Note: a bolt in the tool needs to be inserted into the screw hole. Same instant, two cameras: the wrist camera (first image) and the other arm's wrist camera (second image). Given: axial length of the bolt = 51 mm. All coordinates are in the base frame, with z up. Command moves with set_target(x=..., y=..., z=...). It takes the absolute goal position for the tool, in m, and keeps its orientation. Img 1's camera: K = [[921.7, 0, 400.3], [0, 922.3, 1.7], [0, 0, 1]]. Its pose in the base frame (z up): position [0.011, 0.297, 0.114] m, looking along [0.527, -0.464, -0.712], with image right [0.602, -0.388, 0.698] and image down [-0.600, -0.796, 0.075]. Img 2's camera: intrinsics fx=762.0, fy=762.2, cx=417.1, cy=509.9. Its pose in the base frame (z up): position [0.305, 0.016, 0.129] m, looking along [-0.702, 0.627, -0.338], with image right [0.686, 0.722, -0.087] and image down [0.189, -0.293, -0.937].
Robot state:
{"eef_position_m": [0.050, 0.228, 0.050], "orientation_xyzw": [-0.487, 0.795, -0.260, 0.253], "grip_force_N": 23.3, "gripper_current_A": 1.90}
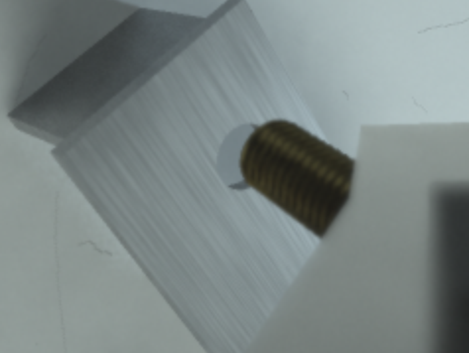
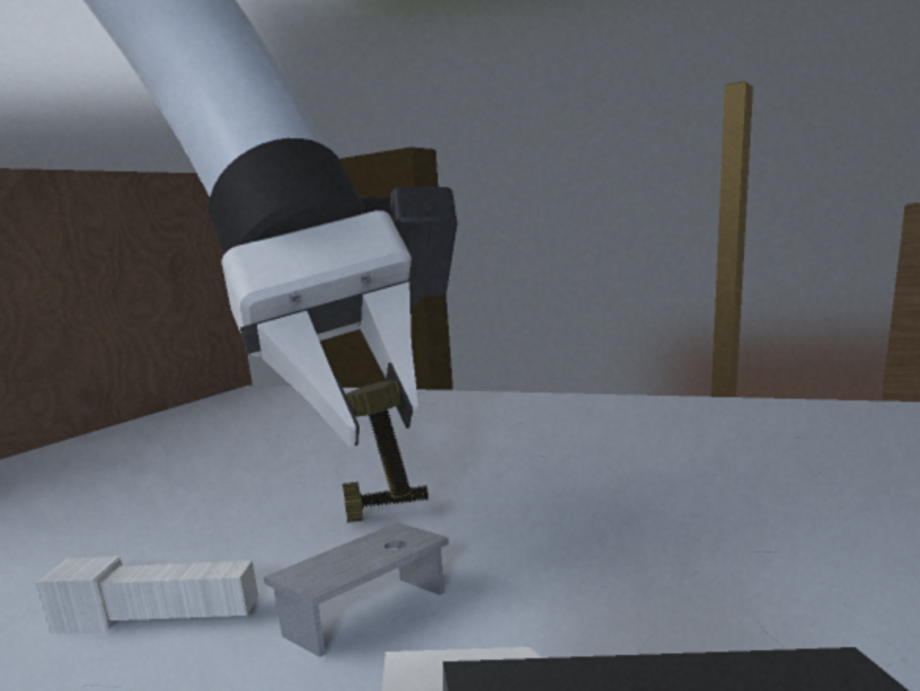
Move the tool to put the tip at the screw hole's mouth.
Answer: set_target(x=0.055, y=0.217, z=0.030)
